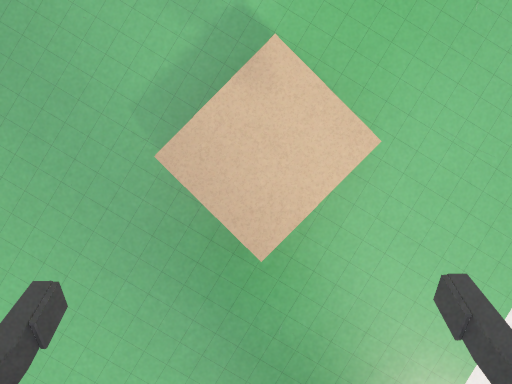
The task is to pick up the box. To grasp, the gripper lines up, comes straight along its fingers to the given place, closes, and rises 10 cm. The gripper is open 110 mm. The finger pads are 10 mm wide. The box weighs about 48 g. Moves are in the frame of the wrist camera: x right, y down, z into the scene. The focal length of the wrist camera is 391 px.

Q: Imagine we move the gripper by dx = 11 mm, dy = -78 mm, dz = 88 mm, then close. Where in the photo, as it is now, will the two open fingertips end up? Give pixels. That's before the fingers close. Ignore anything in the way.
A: (168, 98) and (379, 96)

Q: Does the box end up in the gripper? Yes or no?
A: No

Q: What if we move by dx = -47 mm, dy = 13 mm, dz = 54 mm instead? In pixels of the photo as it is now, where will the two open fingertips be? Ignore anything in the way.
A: (16, 291) and (271, 287)
